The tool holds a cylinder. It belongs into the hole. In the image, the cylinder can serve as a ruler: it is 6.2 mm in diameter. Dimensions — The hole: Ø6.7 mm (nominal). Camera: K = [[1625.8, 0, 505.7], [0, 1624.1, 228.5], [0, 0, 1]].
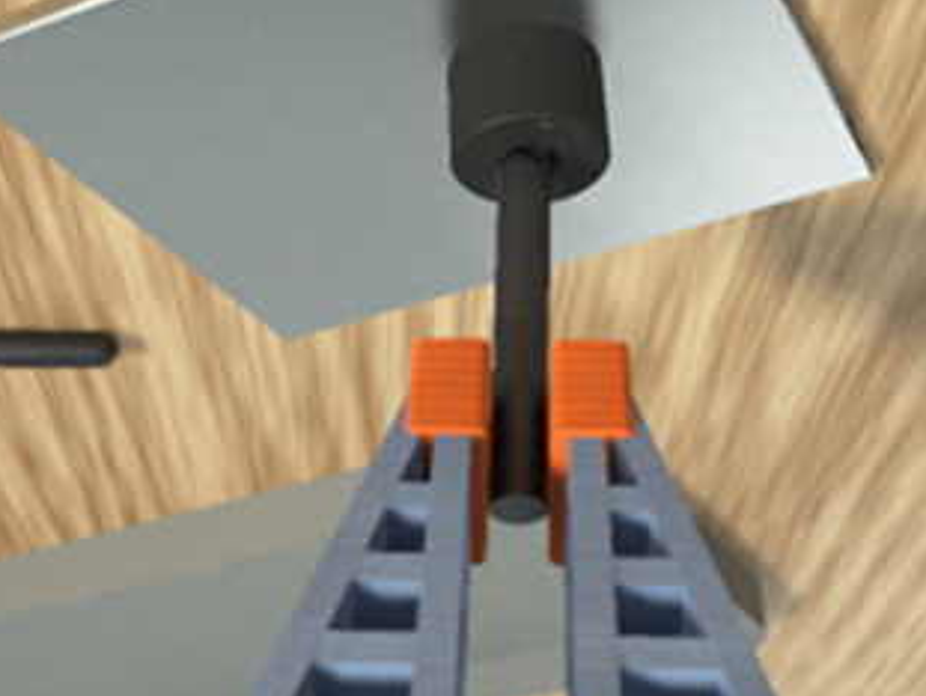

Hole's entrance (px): [530, 163]
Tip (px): [524, 158]
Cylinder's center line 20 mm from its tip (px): [522, 295]
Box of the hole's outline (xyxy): [503, 147, 558, 179]
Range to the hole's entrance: 19.6 cm
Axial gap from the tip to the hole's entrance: 2 mm
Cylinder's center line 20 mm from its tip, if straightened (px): [534, 305]
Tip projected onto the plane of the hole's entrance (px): [523, 147]
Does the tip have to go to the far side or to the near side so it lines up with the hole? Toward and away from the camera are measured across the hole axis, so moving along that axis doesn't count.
Far side
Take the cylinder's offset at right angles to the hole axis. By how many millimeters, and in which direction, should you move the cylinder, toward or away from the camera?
3 mm away from the camera
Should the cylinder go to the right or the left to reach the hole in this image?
The right
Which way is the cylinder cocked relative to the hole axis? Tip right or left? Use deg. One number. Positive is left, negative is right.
-4
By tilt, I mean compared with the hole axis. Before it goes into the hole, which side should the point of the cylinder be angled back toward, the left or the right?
It should be angled back toward the left.
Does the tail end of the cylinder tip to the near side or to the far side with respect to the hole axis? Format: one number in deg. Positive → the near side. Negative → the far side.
6
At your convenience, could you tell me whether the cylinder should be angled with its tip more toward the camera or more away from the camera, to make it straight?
Toward
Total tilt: 7°
